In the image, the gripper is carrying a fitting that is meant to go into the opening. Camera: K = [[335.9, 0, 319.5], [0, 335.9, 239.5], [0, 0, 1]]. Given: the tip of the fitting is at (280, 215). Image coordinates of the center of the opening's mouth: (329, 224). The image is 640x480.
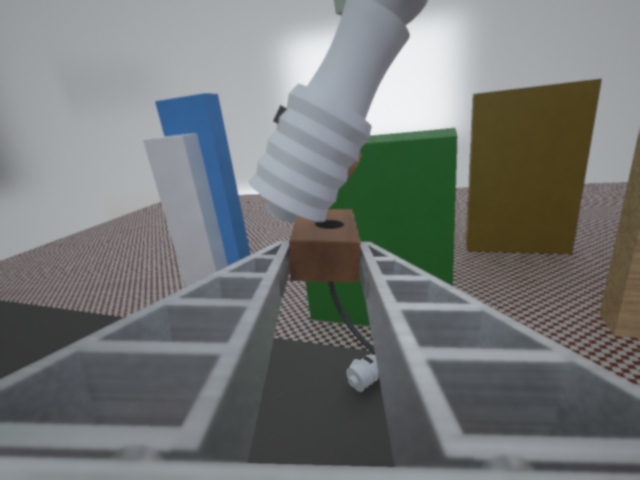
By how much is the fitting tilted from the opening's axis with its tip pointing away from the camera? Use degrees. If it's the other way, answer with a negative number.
-4

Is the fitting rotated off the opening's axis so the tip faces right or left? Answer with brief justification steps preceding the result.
Tip at (280, 215)
50 mm back along its center line: (361, 54)
If it were straight, that would be at (273, 25)
The difference has a component of 87.7 px right
At about 3.83 px/mm, that's 87.7 / 3.83 = 22.9 mm
Its tail end leans asin(22.9 / 50) = 27° that way, so its tip points left
So: left

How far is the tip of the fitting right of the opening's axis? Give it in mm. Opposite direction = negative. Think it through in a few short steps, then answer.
Tip at (280, 215), opening at (329, 224)
Gap along the axis ≈ 12.8 mm
Pushed straight in, it lands at (281, 253)
Its miss has a component of 47.2 px left
Scale that way ≈ 2.76 px/mm
Offset = 47.2 / 2.76 = 17.1 mm
So: -17.1

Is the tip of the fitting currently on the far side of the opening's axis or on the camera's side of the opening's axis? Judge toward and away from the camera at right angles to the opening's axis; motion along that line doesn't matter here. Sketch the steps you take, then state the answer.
Tip at (280, 215), opening at (329, 224)
Gap along the axis ≈ 12.8 mm
Pushed straight in, it lands at (281, 253)
Its miss has a component of 28.8 px towards the camera
Scale that way ≈ 0.98 px/mm
Offset = 28.8 / 0.98 = 29.4 mm
So: camera's side

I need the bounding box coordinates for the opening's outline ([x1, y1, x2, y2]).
[315, 219, 343, 228]

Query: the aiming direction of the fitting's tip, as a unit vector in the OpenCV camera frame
[-0.47, 0.85, 0.26]

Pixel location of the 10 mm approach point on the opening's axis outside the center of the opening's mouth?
(329, 199)

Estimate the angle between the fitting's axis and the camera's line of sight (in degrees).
76°

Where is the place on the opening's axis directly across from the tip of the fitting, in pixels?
(330, 192)
